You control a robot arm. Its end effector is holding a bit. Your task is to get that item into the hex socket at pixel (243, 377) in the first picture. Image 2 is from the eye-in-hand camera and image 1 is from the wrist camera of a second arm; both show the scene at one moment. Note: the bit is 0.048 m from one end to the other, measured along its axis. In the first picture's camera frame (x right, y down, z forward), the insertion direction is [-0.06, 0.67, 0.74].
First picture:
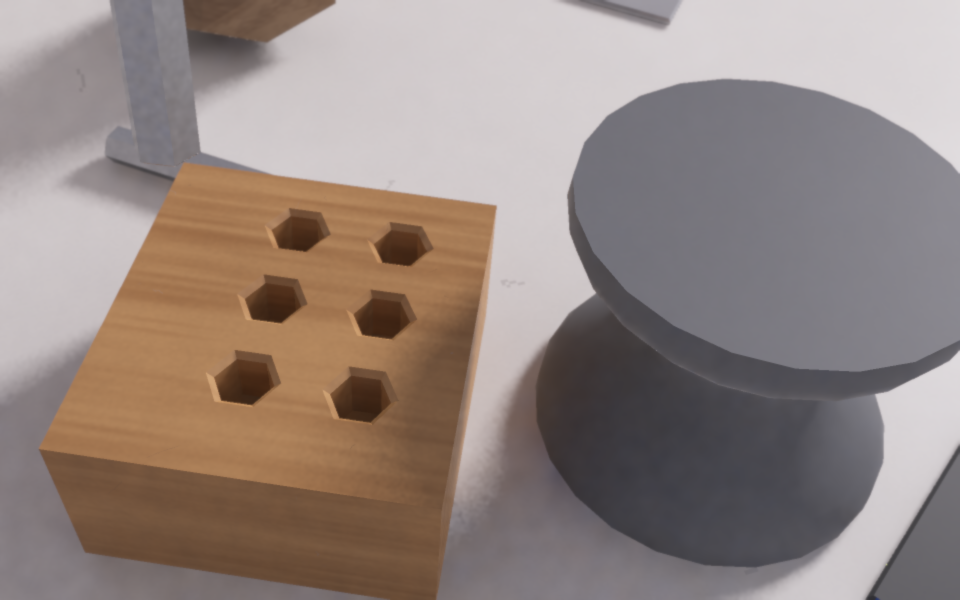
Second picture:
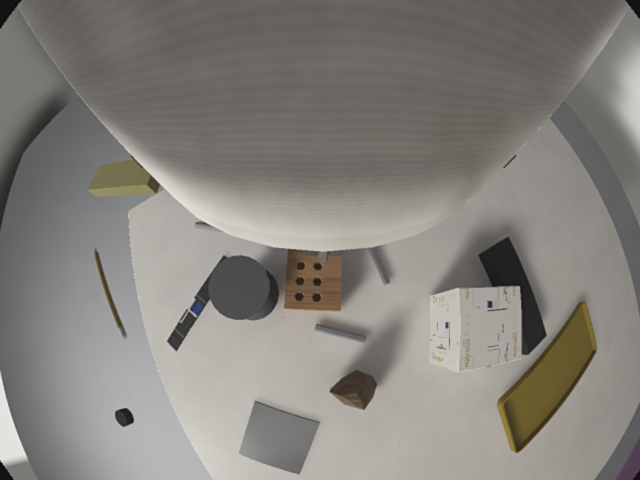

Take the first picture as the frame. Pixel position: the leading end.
(167, 151)

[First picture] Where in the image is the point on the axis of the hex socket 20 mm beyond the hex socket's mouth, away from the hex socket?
(224, 268)

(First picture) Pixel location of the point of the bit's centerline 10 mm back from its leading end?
(155, 64)

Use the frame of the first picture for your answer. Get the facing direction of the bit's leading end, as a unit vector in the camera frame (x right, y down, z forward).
[-0.08, 0.75, 0.66]

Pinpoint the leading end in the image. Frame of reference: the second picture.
(323, 258)

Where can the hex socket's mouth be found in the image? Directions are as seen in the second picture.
(318, 265)

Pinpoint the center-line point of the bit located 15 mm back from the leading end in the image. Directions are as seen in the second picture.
(323, 254)

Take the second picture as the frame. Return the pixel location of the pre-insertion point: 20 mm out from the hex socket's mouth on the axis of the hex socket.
(317, 260)

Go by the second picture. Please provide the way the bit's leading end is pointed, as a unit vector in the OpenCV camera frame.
[0.00, 0.20, 0.98]

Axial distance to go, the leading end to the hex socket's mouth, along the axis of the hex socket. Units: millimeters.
35 mm

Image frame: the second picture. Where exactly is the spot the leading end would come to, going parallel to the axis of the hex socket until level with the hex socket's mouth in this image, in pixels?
(323, 268)

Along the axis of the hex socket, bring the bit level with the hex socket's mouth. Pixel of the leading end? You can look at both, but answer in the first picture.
(211, 360)

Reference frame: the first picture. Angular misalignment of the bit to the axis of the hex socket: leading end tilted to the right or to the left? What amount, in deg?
3° left

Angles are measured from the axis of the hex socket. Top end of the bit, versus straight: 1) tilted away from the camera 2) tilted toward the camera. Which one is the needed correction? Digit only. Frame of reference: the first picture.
2

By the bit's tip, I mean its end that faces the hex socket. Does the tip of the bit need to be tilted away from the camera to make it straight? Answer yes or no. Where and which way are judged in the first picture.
yes

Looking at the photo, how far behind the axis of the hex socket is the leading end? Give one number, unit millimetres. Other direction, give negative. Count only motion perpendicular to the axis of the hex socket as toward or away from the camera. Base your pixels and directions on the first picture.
4

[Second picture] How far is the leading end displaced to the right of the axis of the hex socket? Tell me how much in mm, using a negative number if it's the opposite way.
5
